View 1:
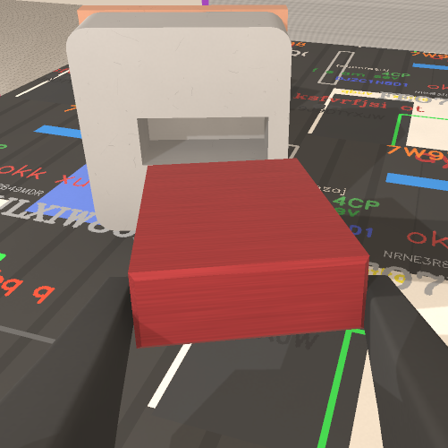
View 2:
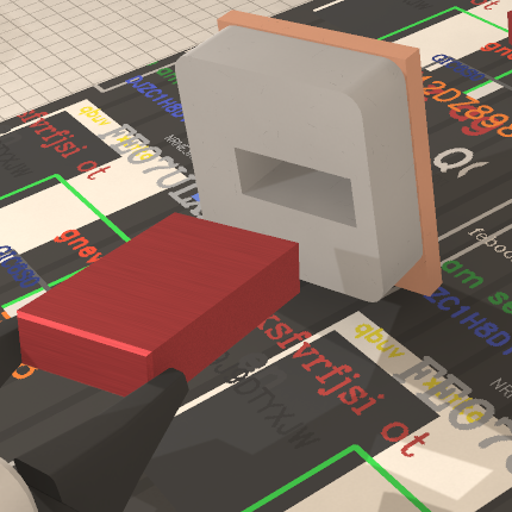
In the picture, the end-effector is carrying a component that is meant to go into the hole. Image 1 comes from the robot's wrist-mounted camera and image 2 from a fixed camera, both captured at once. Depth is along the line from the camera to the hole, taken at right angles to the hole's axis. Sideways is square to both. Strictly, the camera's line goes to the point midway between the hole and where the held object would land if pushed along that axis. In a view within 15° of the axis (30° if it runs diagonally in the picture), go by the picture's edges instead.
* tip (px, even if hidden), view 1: (224, 186)
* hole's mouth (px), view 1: (204, 141)
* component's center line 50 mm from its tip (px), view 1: (244, 268)
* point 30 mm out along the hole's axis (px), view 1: (200, 184)
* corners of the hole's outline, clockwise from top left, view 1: (136, 118), (268, 116), (267, 163), (142, 165)
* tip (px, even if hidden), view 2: (238, 250)
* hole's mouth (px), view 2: (294, 186)
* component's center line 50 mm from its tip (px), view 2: (119, 333)
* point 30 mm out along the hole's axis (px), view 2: (229, 241)
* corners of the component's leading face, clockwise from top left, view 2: (180, 215), (297, 243), (298, 286), (182, 255)
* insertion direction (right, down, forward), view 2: [0.54, -0.43, 0.73]
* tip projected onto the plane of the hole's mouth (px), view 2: (312, 187)
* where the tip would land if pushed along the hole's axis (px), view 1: (224, 136)
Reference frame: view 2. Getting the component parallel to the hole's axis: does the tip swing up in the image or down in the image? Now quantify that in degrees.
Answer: up, 3.8 degrees
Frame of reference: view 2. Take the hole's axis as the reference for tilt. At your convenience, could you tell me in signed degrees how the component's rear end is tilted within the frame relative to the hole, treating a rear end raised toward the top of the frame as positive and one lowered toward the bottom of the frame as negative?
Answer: +3.8°
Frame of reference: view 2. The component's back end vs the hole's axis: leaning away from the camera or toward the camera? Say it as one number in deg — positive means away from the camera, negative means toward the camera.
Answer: -10.6
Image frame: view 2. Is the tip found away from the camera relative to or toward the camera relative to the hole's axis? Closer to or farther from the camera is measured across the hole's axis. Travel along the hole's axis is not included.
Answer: toward
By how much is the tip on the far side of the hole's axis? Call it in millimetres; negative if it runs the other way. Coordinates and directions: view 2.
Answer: -6.0
